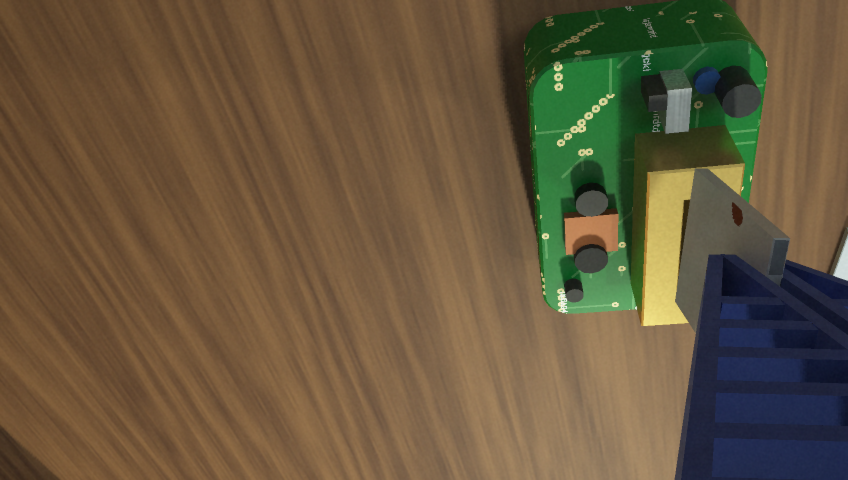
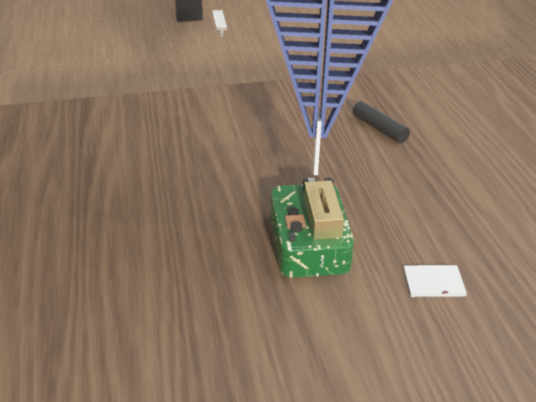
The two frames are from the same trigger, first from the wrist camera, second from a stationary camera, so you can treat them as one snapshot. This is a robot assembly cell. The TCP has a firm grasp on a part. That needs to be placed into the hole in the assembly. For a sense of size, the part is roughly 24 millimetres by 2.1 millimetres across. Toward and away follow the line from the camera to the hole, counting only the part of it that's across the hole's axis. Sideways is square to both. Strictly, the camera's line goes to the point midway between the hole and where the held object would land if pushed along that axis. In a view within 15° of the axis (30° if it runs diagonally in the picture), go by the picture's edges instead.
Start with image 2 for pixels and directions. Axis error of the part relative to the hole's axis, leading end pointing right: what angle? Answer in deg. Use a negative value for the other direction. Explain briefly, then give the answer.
Leading end at (315, 169)
30 mm back along its center line: (318, 119)
If it were straight, that would be at (317, 125)
The difference has a component of 0.3 px right
At about 1.73 px/mm, that's 0.3 / 1.73 = 0.2 mm
Its back end leans asin(0.2 / 30) = 0° that way
So: 0

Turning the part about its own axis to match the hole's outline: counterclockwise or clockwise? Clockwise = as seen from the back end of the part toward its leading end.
Counterclockwise

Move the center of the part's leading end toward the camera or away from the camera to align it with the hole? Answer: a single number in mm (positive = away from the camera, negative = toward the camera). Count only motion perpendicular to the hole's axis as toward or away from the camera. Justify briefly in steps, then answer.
Image 2: leading end at (315, 169), hole at (323, 199)
Image 1: leading end at (690, 236), hole at (689, 253)
Let g be the gap along the axis, d the offset away from image 2's camera, and s the offset to the right in image 2
s ≈ -6.3 mm
In image 2 it looks 18.0 mm out along the axis: 0.8 g + 0.6 d + 0.01 s = 18.0
In image 1 it looks -2.5 mm out along the axis: 0.67 g - 0.65 d + 0.37 s = -2.5
Solving: g = 12.6 mm, d = 13.3 mm
So: -13.3

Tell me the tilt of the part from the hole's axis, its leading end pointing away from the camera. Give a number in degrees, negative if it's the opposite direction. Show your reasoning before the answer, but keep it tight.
If it were straight, the part would be seen about 56° from end-on
It's seen about 73° from end-on
Its back end leans 73 - 56 = 17° away from the camera, so its leading end points toward the camera
So: -17
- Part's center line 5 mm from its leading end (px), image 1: (699, 247)
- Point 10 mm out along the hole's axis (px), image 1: (701, 287)
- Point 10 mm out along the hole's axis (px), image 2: (324, 186)
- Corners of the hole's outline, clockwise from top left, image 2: (317, 187), (322, 187), (330, 212), (324, 212)
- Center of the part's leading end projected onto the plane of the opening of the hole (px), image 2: (314, 186)
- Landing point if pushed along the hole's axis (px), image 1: (674, 193)
